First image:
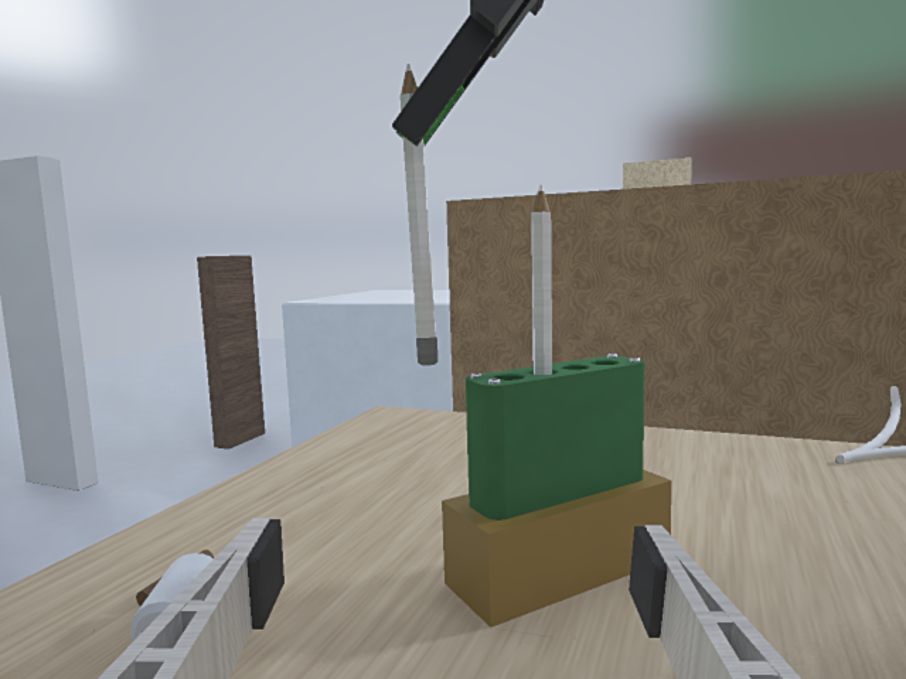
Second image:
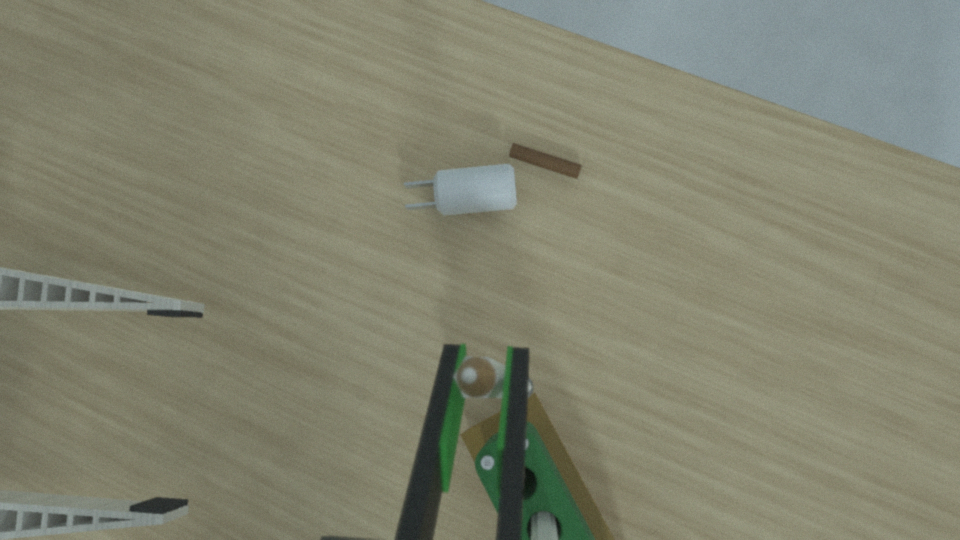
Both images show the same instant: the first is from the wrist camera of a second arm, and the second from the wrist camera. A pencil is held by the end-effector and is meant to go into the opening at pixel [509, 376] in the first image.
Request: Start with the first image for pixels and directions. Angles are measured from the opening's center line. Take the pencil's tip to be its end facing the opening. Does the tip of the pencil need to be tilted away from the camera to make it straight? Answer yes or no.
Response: no
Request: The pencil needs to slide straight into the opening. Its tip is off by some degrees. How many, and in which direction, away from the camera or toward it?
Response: 3 degrees, away from the camera.
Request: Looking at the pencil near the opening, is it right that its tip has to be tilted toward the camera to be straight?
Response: Yes
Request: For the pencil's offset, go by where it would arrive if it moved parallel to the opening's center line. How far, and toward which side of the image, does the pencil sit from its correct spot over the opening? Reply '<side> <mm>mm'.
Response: left 35.6mm
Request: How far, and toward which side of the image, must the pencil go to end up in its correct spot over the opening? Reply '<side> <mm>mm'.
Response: right 35.6mm
